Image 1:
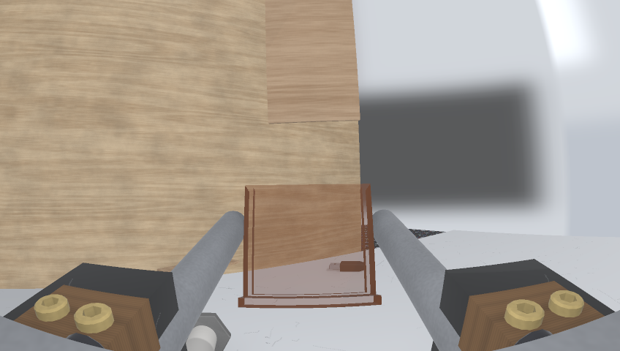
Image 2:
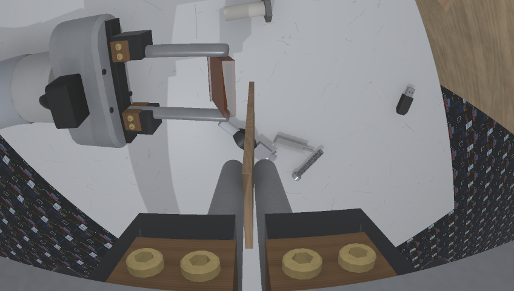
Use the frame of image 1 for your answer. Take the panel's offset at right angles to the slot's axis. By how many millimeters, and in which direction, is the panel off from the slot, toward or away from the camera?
6 mm away from the camera
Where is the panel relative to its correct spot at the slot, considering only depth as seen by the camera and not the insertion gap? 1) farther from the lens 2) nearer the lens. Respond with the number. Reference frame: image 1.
1
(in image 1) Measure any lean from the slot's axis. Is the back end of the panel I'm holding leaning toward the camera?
Yes.
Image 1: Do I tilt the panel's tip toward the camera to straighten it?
Yes.
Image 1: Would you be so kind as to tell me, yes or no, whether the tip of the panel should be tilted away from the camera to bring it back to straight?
No
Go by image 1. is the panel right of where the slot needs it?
yes
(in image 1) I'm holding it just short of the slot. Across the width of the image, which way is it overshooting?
To the right.
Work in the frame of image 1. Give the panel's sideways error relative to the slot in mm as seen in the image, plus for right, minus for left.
+3 mm
